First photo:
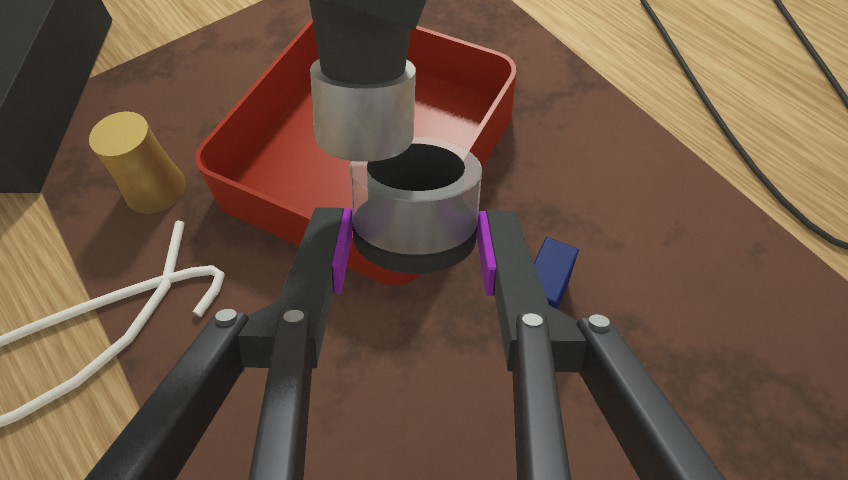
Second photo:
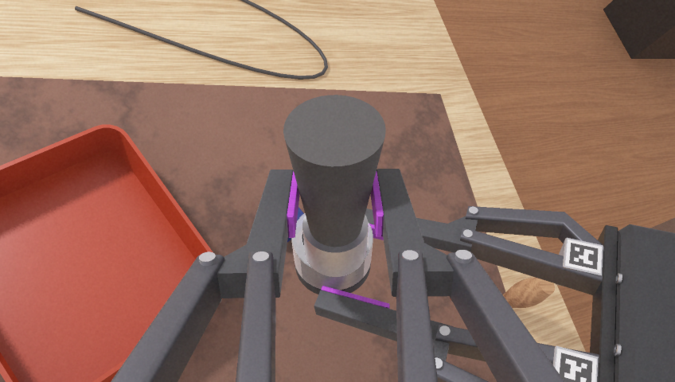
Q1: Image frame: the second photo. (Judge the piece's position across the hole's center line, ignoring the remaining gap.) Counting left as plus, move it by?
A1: 1 mm
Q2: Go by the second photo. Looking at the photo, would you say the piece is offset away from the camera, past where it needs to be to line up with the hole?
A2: No
